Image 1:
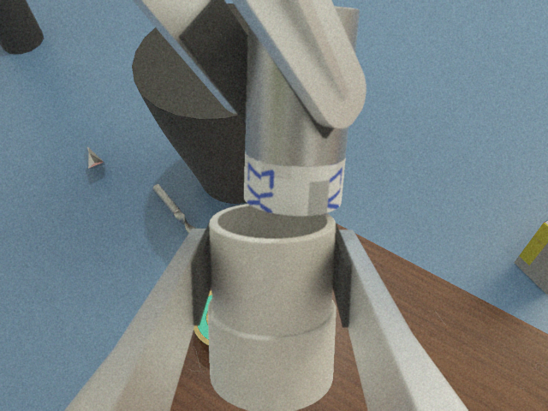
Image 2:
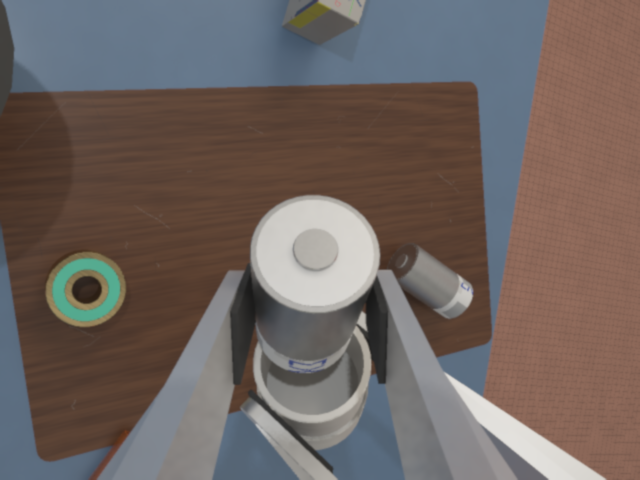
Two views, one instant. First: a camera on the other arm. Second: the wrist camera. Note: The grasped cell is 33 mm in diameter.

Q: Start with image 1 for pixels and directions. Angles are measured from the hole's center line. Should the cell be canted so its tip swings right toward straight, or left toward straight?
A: Right
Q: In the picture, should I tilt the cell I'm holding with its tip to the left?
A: No
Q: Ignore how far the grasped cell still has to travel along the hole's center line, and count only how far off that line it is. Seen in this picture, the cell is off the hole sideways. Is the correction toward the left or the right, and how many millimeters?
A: Toward the left, 6.5 mm
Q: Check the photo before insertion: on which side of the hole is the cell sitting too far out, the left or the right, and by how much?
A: The right, 6.5 mm
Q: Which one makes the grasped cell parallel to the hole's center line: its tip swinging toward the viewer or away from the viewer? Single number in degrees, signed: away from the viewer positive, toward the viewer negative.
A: -3
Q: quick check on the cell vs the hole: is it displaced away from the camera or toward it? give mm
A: away from the camera, 9.9 mm
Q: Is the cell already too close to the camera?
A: No
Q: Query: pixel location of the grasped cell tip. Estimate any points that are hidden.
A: (292, 199)
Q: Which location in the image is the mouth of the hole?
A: (272, 219)
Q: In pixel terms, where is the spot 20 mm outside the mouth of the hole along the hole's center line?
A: (272, 158)
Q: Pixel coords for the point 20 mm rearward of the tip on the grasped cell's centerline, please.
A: (295, 141)
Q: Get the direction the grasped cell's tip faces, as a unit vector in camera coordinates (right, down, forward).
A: [-0.04, 0.94, 0.34]
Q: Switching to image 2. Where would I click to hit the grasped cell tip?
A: (304, 325)
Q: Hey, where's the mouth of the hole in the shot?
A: (312, 361)
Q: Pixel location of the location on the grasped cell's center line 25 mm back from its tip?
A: (307, 300)
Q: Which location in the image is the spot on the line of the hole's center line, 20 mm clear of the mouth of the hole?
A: (311, 345)
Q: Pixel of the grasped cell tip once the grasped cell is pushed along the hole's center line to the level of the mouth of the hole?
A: (304, 329)
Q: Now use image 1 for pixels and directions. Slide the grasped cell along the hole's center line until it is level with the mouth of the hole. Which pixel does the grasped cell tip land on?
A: (292, 210)
